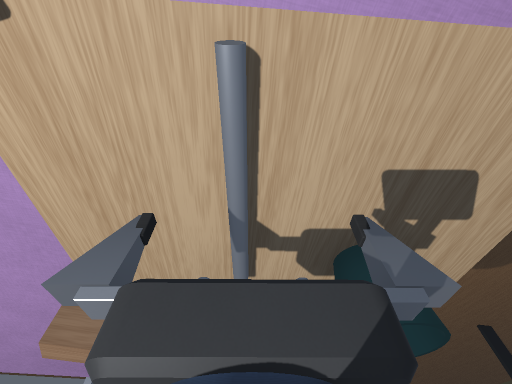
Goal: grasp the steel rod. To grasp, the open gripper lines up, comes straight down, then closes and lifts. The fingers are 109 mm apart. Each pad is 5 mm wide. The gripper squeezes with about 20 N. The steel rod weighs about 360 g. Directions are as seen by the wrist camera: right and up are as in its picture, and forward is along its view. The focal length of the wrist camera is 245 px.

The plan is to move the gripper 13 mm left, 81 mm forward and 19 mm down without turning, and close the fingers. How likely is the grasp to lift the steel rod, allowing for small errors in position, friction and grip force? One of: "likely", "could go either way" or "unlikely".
could go either way
